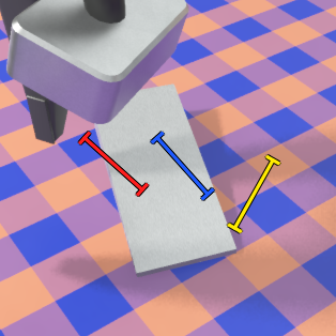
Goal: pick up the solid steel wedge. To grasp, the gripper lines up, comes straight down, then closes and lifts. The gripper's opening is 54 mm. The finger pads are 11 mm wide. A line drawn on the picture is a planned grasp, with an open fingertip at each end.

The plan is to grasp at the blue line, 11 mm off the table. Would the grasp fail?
Yes.
